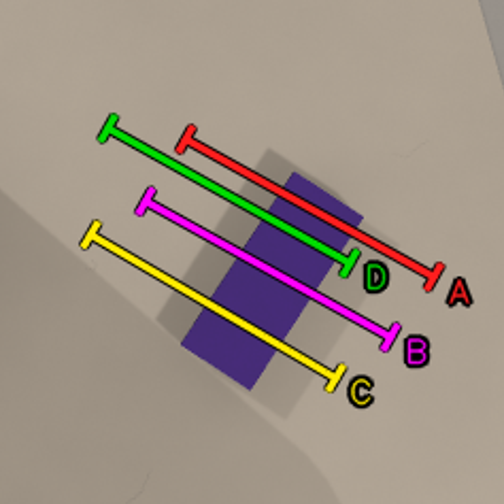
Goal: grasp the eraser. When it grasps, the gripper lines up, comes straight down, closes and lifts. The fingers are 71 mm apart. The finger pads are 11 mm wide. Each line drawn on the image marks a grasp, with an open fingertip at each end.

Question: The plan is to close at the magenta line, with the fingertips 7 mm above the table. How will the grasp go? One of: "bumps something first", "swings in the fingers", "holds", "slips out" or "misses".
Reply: holds
